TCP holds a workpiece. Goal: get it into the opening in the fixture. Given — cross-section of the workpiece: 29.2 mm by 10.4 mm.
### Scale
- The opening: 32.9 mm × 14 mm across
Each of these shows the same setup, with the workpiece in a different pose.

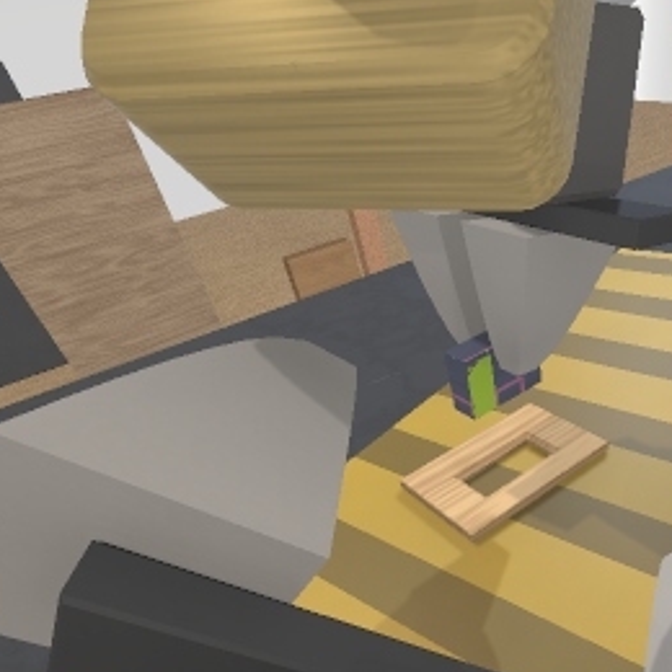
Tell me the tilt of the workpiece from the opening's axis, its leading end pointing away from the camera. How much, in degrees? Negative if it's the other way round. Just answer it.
0

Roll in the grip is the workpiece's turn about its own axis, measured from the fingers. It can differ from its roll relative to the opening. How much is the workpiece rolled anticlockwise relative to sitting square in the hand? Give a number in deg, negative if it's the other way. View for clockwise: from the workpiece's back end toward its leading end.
0

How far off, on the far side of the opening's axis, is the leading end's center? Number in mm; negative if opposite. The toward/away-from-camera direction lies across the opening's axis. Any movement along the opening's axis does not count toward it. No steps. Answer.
0.0

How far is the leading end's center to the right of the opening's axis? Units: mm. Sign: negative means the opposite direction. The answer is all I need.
0.0
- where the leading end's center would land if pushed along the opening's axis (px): [507, 462]
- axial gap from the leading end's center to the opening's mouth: 28.3 mm

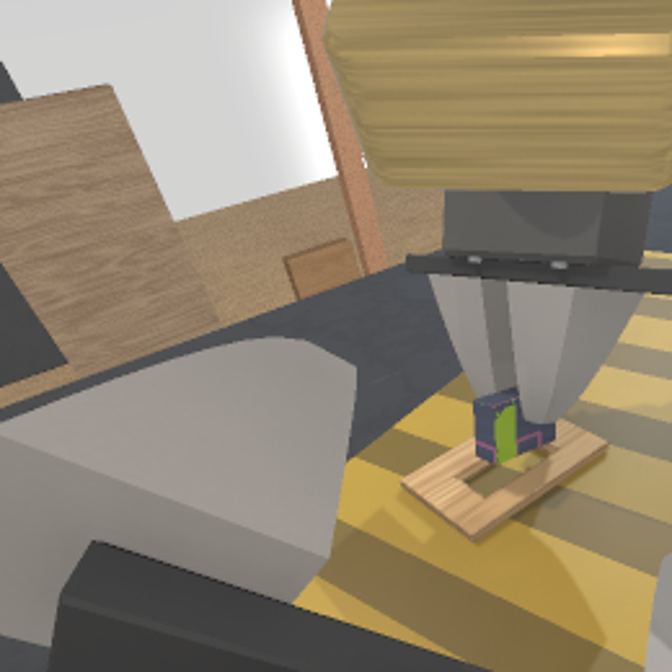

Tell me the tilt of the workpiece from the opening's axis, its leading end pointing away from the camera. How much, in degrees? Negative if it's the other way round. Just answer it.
-13

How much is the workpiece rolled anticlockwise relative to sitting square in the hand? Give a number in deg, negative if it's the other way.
-3

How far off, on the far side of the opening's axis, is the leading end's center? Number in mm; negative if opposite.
-1.3

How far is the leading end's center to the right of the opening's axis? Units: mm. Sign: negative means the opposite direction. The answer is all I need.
4.0
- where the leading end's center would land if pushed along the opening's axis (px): [518, 463]
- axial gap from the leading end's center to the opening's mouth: 6.8 mm

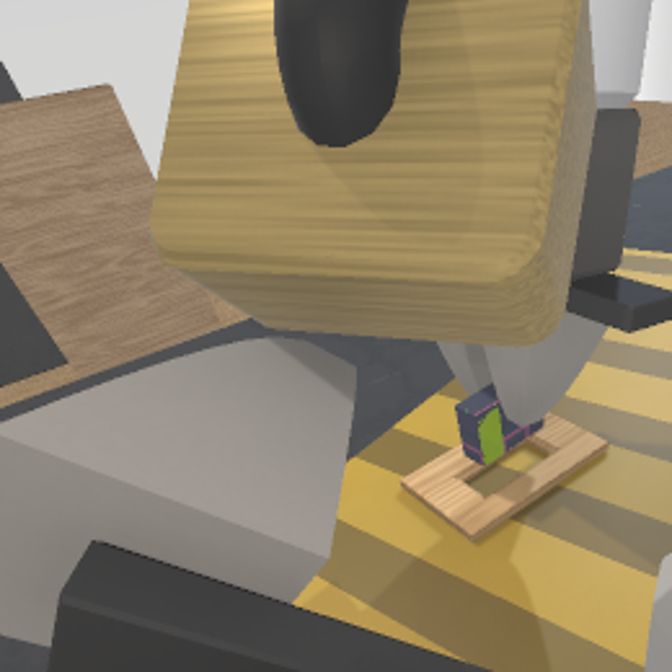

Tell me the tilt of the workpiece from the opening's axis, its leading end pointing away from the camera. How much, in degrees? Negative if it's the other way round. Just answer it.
0

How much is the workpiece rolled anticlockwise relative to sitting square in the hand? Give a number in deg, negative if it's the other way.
4

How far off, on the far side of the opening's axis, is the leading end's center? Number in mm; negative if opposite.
-1.5

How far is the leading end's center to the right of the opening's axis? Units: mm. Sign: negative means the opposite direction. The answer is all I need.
0.1
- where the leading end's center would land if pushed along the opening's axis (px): [508, 465]
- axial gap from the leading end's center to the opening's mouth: 10.8 mm

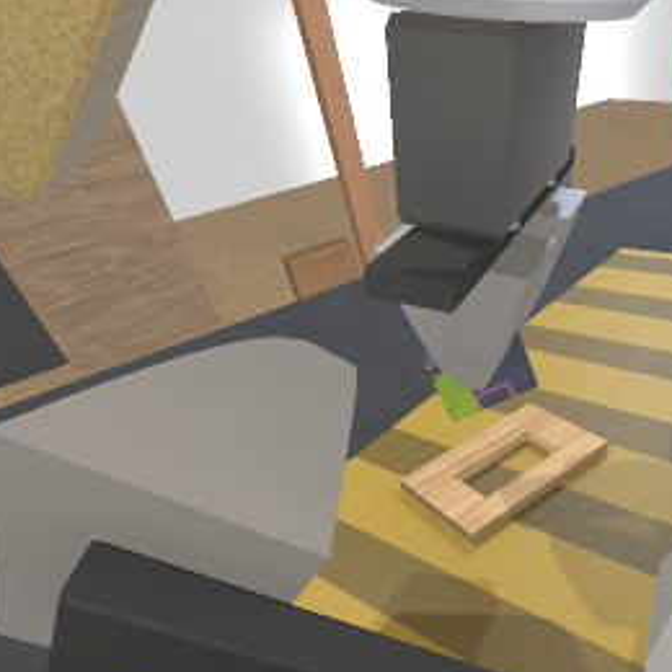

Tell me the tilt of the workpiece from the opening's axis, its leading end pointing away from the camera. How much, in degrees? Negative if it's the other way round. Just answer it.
2

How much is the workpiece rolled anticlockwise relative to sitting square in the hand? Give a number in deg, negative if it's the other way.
27

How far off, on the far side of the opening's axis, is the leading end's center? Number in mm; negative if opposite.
-3.5

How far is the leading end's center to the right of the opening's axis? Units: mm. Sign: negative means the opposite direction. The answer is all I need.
-1.8
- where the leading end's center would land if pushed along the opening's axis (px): [503, 469]
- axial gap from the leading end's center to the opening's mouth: 30.3 mm

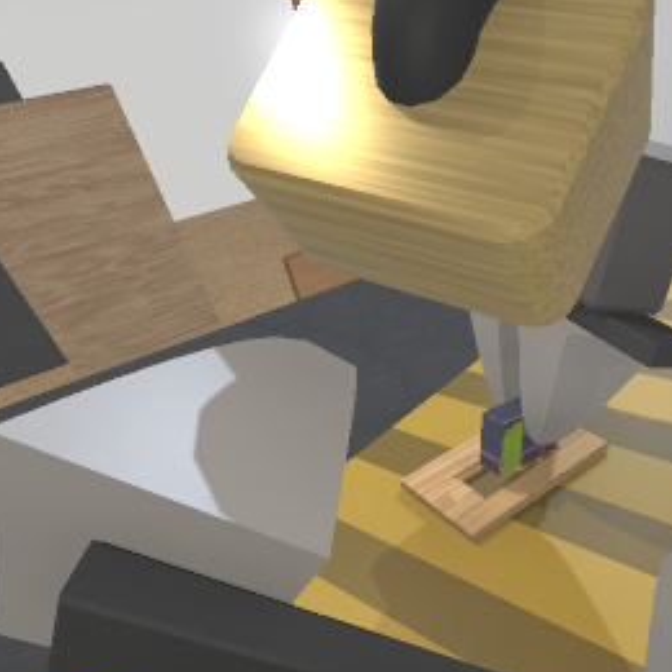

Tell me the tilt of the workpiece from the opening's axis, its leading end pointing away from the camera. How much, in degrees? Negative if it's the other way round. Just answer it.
-4

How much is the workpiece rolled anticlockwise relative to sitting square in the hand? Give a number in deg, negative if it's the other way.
15

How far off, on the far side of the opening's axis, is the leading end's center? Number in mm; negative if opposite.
-0.7

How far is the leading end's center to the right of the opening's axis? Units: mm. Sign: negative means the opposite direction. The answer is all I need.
4.6
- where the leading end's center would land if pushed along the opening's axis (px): [520, 462]
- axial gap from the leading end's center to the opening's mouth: 3.0 mm

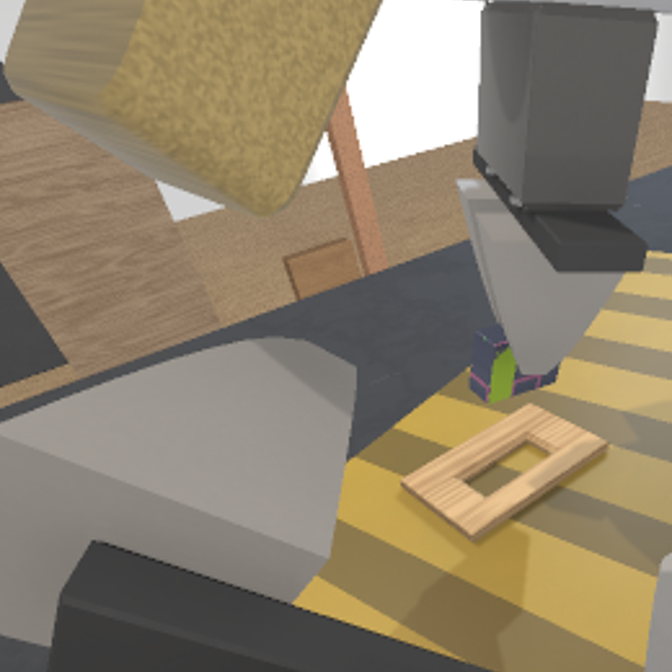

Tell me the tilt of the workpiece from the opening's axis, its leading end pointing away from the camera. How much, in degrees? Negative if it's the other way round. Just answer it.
2

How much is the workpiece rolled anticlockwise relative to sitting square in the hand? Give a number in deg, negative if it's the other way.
27

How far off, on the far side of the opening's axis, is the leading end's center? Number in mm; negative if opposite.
3.7

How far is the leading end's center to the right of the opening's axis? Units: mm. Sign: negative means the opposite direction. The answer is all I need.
5.1
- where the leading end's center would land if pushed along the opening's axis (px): [520, 455]
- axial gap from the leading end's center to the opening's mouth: 29.0 mm

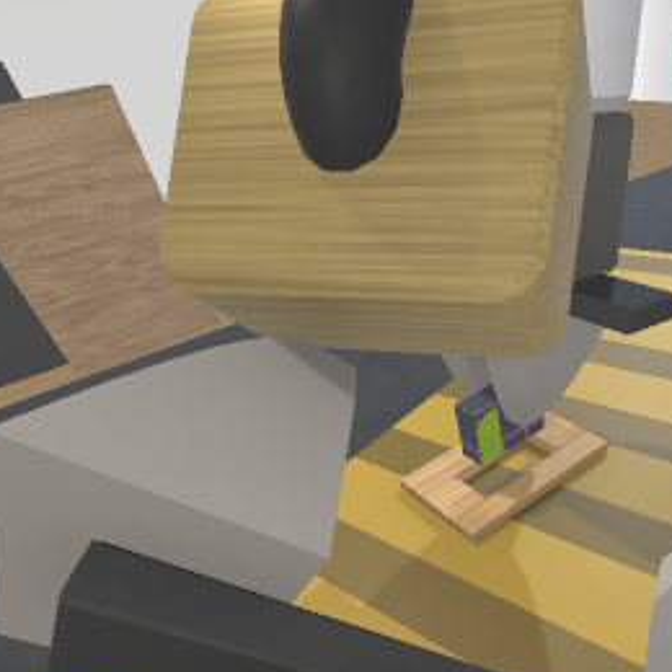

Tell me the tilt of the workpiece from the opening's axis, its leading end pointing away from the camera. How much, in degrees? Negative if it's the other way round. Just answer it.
0

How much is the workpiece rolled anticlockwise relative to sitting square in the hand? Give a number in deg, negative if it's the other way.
0

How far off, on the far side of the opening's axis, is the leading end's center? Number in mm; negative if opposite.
0.0

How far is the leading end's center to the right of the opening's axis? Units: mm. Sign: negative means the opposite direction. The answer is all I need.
0.0
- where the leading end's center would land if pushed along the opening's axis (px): [507, 463]
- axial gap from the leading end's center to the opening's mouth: 9.8 mm

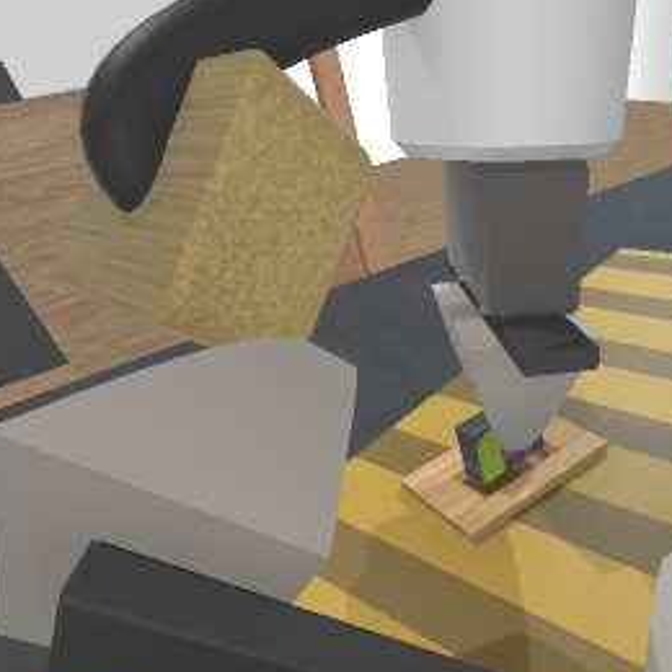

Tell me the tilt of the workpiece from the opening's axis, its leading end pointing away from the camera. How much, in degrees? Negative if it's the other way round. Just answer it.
-4

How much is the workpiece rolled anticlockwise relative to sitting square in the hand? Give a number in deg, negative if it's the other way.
27

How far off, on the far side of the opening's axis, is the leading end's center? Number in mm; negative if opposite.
0.8

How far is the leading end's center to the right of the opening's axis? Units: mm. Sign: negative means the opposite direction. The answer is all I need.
-0.4
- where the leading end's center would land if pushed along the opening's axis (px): [506, 461]
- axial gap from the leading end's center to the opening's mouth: 0.6 mm
